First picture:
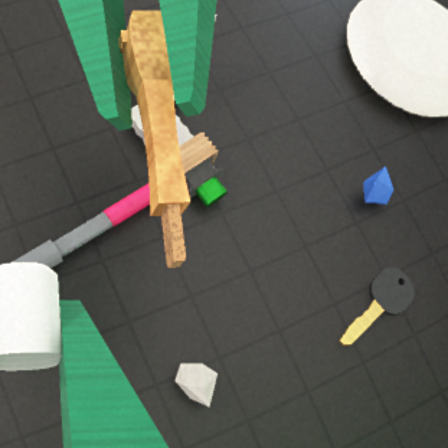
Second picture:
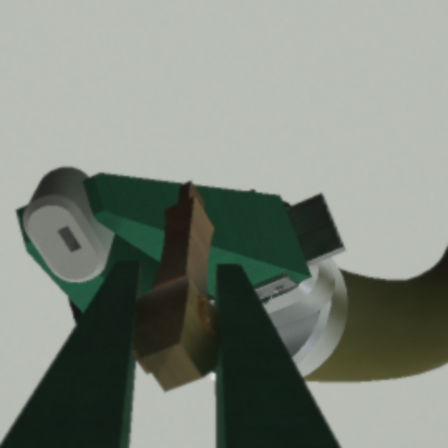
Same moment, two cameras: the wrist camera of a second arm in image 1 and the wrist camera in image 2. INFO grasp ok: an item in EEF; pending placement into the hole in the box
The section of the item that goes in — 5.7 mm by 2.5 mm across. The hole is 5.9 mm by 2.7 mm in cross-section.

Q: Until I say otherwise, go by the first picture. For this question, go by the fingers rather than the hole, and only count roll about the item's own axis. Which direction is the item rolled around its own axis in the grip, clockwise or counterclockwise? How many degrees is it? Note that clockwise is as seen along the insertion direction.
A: counterclockwise, 30°
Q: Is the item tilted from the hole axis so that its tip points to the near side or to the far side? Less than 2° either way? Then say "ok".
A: ok
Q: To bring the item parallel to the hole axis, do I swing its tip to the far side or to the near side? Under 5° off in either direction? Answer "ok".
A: ok
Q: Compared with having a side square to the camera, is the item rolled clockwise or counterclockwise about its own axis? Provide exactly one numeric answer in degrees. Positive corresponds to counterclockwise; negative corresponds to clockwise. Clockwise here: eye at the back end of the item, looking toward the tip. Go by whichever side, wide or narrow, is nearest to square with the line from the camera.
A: 16
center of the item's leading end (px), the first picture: [176, 264]
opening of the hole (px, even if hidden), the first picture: [28, 276]
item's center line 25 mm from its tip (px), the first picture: [162, 146]
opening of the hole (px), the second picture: [69, 239]
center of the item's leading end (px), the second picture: [192, 192]
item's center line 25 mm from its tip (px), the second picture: [185, 255]
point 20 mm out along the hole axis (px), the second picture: [50, 289]
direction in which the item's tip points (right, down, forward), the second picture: [0.06, -0.36, 0.93]
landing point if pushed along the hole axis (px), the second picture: [192, 190]
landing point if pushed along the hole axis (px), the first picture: [177, 268]
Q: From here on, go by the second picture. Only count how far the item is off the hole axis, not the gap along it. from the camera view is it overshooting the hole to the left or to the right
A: to the right
